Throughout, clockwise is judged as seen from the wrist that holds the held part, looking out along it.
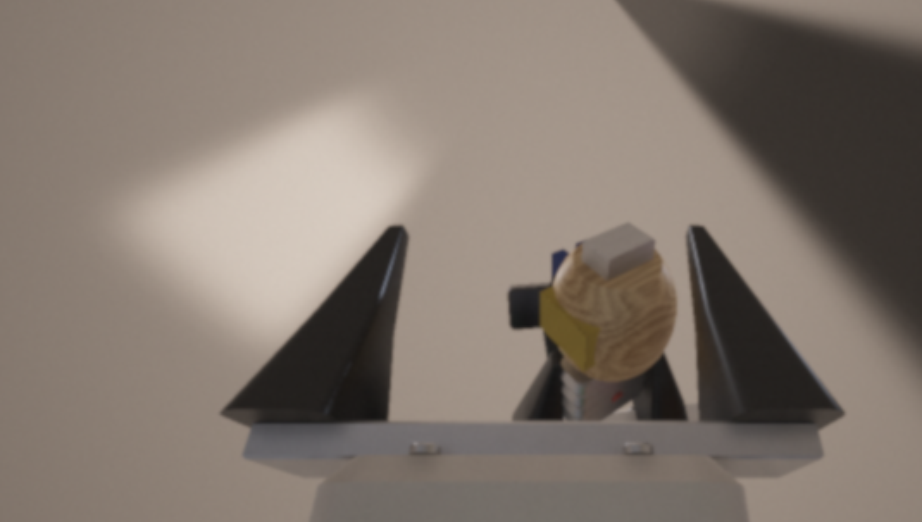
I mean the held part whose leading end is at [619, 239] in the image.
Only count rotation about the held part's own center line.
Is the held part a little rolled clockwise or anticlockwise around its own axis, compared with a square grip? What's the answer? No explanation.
Clockwise
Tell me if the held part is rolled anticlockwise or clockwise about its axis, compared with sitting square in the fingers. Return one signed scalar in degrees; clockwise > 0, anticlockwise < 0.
29
